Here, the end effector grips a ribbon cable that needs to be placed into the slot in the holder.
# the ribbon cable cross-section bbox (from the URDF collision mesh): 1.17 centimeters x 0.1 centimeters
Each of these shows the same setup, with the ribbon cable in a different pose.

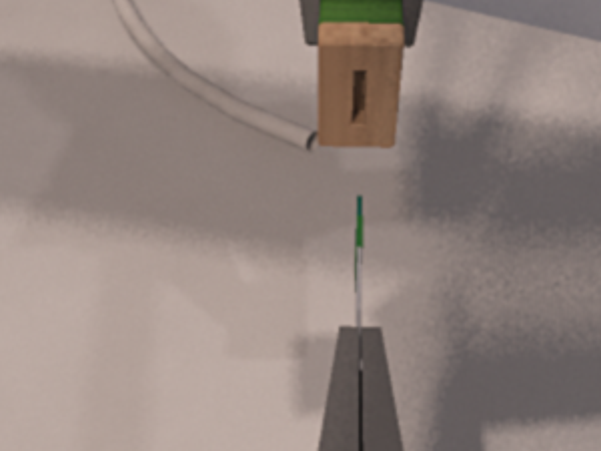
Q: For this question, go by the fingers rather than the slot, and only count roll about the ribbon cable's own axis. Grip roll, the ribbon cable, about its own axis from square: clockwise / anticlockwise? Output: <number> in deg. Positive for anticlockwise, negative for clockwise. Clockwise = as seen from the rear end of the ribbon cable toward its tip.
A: 0
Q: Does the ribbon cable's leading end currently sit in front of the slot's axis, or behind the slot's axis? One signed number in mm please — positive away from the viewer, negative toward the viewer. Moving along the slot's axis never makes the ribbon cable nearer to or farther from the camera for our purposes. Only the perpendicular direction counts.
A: 0.0
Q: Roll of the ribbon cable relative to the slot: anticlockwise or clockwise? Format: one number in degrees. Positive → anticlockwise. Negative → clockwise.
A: 0
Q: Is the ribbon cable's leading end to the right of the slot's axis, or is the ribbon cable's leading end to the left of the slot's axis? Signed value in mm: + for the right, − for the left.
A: 0.0
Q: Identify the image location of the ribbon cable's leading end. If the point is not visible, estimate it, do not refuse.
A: (358, 219)
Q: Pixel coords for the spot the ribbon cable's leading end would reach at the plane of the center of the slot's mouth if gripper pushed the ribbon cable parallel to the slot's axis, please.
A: (358, 99)
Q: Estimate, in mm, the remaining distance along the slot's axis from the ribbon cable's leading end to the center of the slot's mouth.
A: 26.8 mm

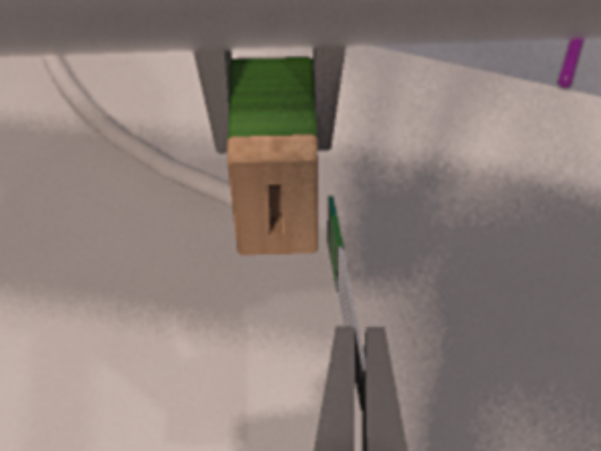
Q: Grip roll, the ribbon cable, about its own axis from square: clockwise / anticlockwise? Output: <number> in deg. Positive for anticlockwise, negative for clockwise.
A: 0
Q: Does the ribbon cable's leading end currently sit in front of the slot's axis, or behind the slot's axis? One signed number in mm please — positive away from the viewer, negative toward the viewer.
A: -5.6
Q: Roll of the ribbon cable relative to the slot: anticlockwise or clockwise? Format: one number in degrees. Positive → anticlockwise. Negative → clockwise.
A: 0
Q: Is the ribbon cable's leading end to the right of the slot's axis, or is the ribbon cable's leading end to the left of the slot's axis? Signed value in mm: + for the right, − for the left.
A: +8.8
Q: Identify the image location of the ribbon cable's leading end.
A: (330, 219)
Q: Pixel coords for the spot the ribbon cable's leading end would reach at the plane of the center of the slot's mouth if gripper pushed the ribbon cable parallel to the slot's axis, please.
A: (328, 187)
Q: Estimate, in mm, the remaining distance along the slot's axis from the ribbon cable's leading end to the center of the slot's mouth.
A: 6.6 mm

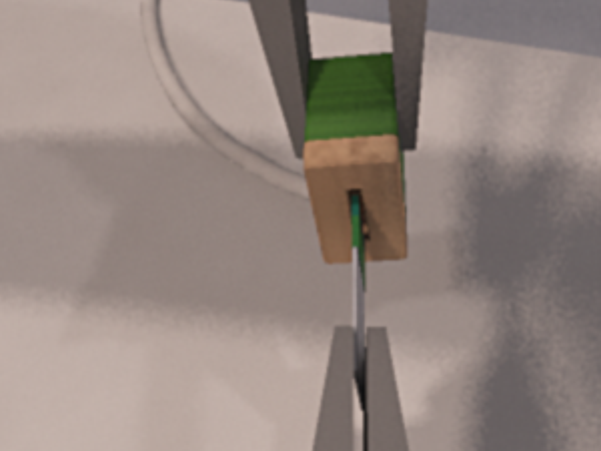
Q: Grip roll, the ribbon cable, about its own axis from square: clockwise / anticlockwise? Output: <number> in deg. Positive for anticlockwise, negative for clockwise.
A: +8
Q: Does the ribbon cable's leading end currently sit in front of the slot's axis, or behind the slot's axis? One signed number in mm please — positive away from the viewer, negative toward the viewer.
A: +0.5
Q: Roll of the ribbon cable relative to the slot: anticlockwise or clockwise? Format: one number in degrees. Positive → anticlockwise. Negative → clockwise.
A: 0
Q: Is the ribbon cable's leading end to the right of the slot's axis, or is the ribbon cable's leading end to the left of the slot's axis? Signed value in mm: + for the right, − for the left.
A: +0.1
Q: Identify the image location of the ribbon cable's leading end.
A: (358, 219)
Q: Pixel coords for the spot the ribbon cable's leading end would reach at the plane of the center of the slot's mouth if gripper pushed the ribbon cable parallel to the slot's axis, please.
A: (358, 218)
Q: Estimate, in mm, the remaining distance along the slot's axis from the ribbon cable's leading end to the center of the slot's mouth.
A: 0.2 mm

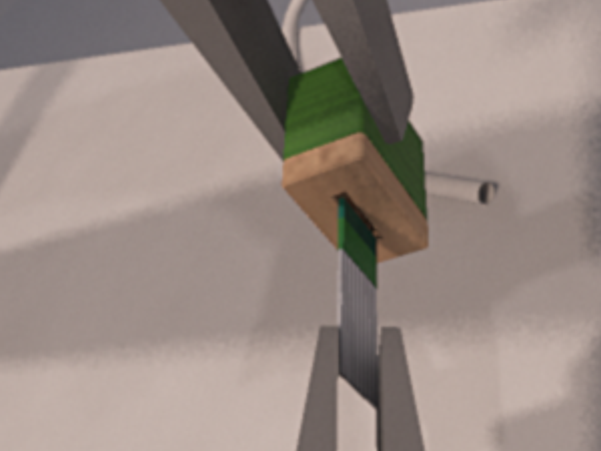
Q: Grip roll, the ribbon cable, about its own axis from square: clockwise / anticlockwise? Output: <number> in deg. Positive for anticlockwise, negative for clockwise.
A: +29
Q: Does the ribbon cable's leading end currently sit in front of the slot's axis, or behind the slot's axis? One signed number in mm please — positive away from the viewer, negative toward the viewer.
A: -0.1
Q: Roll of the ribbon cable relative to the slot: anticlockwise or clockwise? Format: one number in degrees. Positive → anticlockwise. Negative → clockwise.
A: 0
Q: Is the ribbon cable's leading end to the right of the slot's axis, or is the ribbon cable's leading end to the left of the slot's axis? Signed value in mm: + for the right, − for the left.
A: 0.0
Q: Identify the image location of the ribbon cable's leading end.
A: (358, 219)
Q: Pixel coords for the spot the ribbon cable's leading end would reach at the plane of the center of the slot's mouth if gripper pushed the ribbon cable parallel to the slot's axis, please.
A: (358, 218)
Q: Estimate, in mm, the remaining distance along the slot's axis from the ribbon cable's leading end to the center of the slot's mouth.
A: 0.1 mm

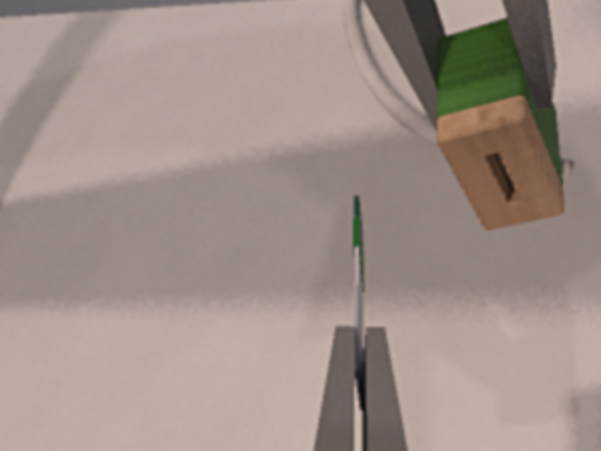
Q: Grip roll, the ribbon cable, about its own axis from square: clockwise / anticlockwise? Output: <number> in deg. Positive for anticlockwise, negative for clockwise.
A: +6
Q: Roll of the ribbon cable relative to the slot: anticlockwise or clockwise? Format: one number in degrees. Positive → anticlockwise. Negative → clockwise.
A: -20
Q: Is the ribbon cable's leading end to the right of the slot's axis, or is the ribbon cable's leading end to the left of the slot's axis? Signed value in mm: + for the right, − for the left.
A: -22.9
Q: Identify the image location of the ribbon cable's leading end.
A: (358, 219)
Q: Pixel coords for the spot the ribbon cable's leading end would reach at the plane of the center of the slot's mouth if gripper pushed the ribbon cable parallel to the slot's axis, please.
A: (361, 174)
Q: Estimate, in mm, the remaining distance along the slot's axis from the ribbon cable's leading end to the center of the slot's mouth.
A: 9.1 mm

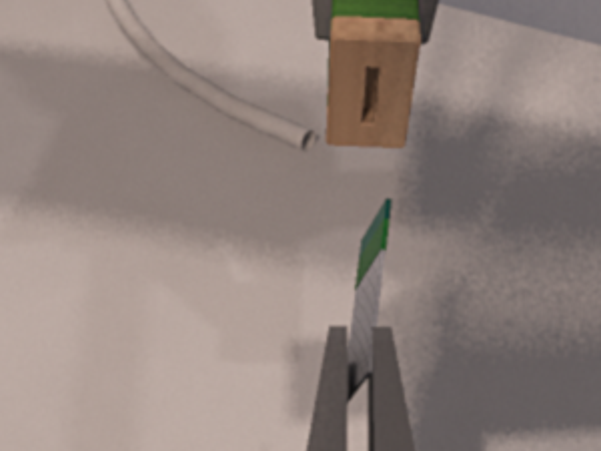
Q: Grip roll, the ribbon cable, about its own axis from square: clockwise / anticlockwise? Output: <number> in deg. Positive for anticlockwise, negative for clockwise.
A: -18
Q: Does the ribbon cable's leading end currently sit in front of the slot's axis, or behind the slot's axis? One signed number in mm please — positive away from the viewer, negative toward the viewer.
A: +4.8
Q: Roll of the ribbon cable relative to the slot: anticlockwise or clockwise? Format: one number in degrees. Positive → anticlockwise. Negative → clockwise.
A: -16
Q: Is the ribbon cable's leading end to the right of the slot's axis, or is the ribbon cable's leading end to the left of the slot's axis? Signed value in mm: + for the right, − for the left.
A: +0.7
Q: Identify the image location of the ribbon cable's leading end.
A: (376, 220)
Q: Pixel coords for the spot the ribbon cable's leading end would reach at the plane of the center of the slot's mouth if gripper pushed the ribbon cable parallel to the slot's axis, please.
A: (374, 117)
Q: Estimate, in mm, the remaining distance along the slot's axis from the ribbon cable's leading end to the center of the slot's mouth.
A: 22.7 mm

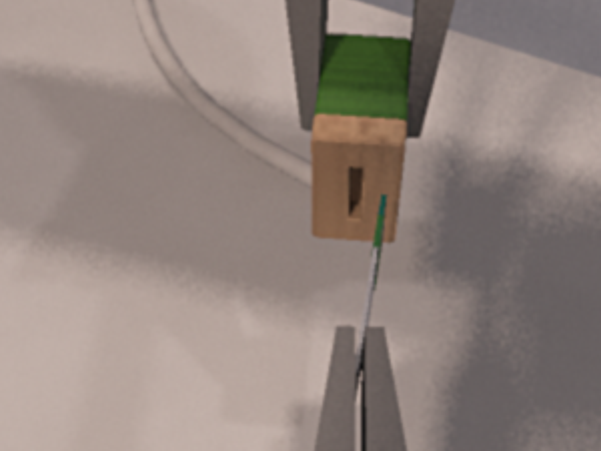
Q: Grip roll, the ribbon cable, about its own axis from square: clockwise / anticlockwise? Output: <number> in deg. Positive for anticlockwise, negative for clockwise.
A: 0
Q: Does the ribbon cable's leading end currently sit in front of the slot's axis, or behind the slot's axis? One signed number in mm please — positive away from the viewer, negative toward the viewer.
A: 0.0
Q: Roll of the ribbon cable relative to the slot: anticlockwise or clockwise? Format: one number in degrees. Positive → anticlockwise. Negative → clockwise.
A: 0
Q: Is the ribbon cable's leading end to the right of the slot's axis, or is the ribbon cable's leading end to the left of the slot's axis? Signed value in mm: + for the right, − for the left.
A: +4.5
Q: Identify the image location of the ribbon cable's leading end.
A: (382, 217)
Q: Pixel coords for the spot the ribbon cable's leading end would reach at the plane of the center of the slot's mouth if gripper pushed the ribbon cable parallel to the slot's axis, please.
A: (383, 197)
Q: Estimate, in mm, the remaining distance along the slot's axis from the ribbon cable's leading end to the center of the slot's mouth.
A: 4.0 mm

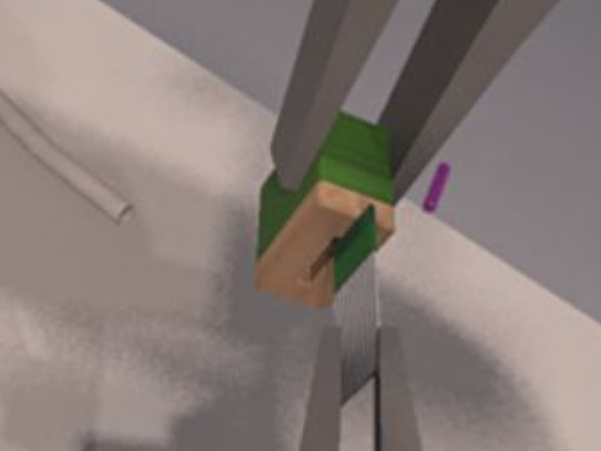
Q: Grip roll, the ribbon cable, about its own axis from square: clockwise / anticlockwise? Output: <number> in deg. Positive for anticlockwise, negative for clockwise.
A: -28
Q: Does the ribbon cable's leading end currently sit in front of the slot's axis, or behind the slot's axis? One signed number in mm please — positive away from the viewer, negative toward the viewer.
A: -9.0
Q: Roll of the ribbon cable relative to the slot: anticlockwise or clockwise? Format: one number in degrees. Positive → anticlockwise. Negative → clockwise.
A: -1
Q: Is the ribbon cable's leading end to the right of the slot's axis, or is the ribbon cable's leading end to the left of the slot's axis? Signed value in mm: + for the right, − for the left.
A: +5.1
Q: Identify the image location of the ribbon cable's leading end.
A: (353, 226)
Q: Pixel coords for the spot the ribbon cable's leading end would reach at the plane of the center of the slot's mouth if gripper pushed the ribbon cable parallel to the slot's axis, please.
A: (353, 225)
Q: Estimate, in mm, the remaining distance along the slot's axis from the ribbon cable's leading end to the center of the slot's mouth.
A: 0.4 mm
